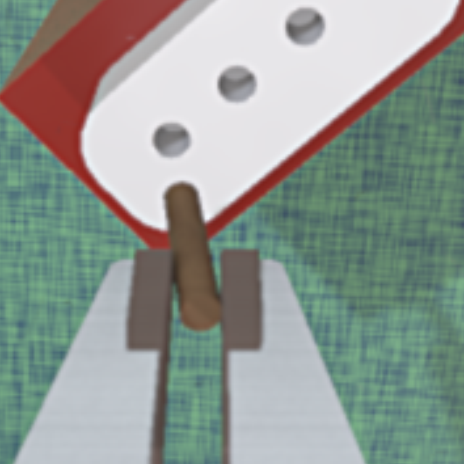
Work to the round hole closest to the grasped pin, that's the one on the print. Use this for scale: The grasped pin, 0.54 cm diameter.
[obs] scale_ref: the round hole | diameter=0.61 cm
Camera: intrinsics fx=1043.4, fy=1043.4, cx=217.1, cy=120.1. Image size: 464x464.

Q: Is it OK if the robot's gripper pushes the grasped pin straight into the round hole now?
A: Not yet. Swing the grasped pin's back end 8 deg to the left and 6 deg nearer to the camera, pivoting on its leading end. Shift the grasped pin 2.3 mm to the left and 2.8 mm nearer to the camera. Then slide it straight in.
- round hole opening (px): (171, 141)
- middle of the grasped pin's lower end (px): (181, 197)
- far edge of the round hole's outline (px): (169, 158)
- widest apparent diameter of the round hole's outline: 38 px
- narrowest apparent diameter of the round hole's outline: 35 px
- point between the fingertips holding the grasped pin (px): (197, 269)
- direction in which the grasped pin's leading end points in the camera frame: [-0.12, -0.45, 0.89]
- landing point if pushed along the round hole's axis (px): (184, 158)
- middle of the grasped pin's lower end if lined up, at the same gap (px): (167, 178)
